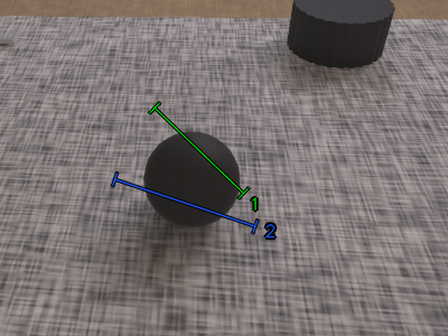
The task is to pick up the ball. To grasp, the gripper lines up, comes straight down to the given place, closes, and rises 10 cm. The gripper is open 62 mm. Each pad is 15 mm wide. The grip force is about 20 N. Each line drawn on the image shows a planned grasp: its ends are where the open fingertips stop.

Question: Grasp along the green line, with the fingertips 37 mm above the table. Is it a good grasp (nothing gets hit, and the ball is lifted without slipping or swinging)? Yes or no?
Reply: No
